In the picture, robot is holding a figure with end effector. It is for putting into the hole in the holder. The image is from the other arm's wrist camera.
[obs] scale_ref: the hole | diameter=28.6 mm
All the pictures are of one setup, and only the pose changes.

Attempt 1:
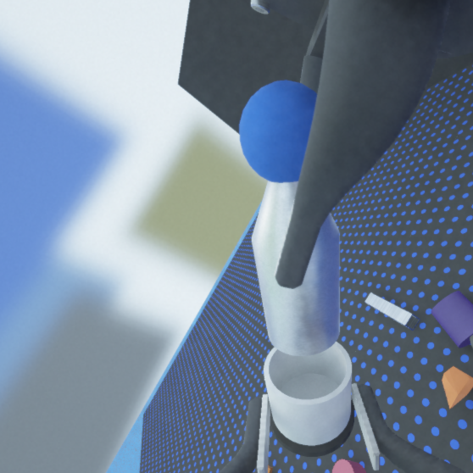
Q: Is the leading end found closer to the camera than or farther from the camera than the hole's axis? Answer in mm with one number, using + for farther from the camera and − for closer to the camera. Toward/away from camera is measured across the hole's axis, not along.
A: 7.5
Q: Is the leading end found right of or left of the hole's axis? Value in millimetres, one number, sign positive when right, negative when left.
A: -0.1
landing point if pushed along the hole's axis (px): (305, 349)
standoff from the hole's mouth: 10.0 mm

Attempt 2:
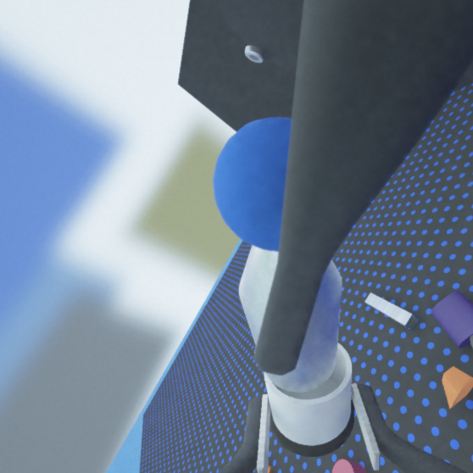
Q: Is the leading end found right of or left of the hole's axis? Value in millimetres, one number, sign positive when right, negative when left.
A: -2.6
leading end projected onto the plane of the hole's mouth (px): (300, 364)
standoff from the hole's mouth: 5.2 mm

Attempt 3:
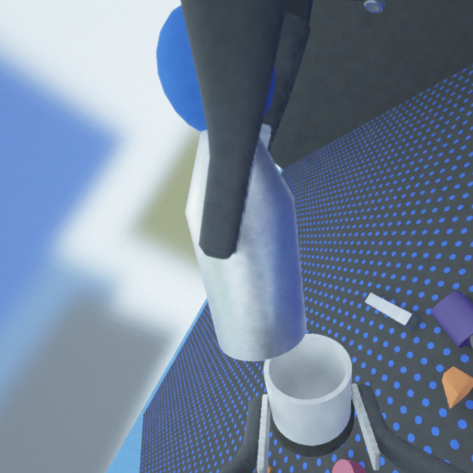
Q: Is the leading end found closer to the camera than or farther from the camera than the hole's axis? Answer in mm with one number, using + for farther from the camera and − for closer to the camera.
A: -5.7
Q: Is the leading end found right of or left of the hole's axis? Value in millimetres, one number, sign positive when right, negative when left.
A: -13.0
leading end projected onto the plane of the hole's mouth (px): (272, 383)
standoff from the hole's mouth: 23.6 mm
